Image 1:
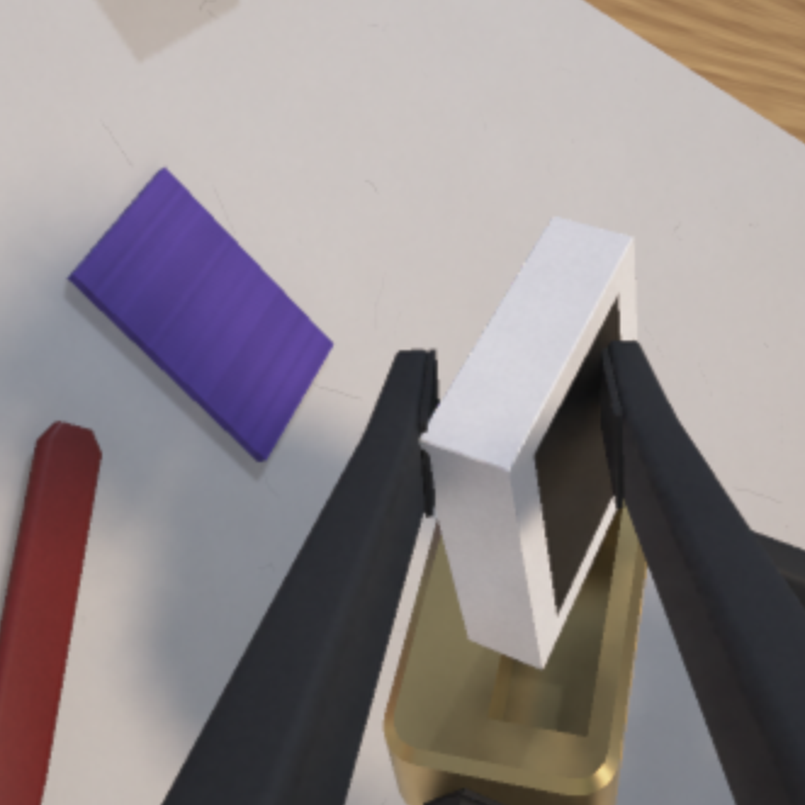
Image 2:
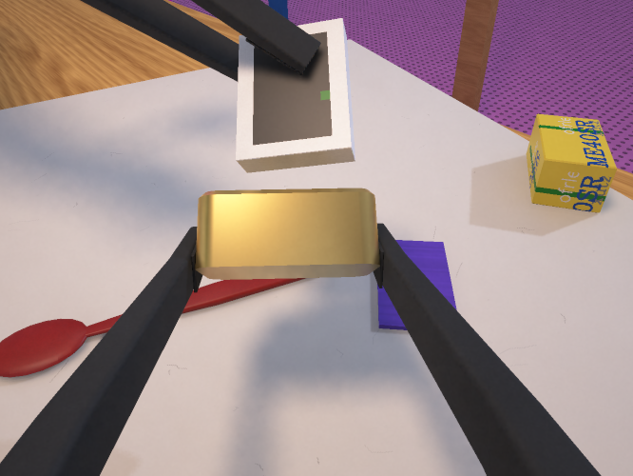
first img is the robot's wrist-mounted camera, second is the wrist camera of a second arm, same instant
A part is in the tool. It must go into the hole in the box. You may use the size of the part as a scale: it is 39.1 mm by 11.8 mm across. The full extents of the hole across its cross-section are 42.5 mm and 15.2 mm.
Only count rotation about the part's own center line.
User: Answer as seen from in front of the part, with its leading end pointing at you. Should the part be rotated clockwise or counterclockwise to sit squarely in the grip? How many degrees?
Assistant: Clockwise, 27°
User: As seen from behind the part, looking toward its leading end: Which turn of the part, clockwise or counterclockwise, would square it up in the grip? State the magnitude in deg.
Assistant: Counterclockwise, 27°
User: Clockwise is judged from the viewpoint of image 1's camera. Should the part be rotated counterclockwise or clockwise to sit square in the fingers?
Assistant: Counterclockwise
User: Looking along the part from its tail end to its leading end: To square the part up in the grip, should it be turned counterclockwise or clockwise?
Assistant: Counterclockwise
